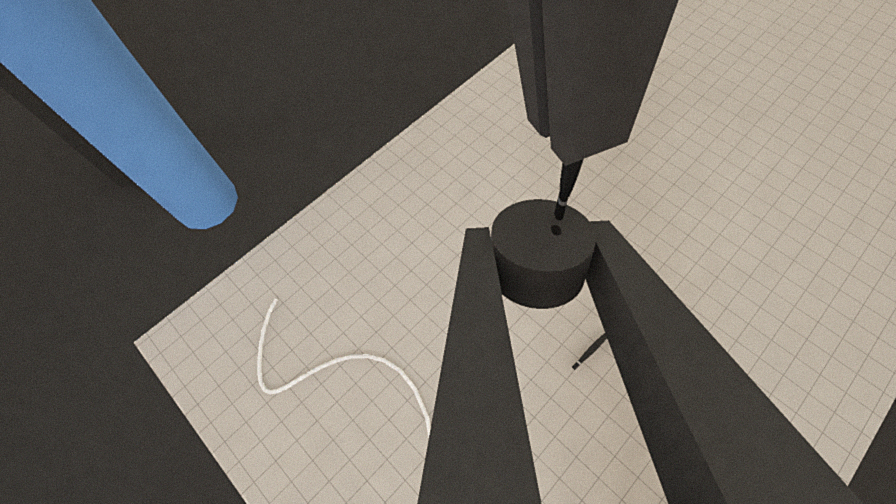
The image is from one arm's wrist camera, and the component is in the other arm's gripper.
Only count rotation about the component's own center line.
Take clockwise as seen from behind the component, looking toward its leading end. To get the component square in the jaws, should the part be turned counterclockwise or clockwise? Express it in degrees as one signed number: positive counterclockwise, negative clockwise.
+14
